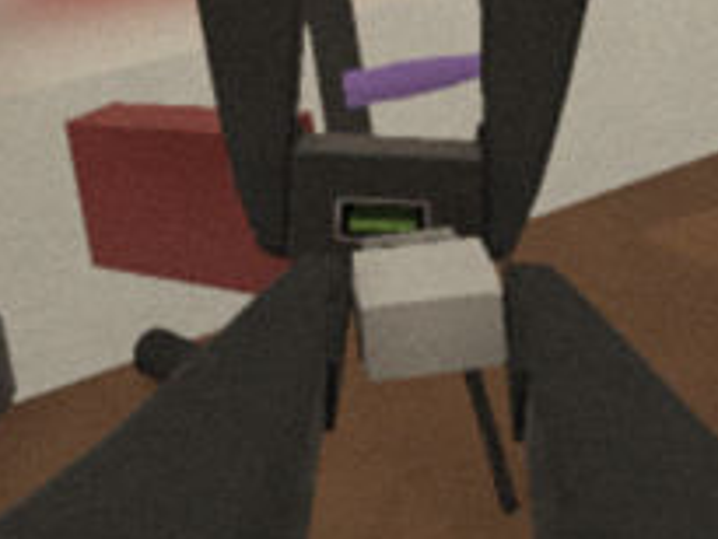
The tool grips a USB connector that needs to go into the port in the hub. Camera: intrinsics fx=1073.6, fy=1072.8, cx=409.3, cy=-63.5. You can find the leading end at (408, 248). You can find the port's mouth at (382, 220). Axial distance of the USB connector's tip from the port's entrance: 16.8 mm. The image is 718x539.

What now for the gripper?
Swing the USB connector's rear end 6.1° left and 2.1° up in the image, pivoting on its leading end. Twist it 7.8° clockwise, as seen from its rear end. Move the USB connector 4 mm left. Then push it straight in.
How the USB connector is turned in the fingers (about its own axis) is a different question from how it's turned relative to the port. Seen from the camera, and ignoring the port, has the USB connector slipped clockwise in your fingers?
No
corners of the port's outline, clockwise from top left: (339, 201), (426, 204), (424, 240), (338, 236)
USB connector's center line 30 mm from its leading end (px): (434, 335)
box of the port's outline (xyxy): [338, 201, 426, 240]
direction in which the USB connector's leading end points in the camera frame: [-0.09, -0.01, 1.00]
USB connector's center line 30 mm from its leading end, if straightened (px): (403, 325)
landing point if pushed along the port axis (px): (410, 218)
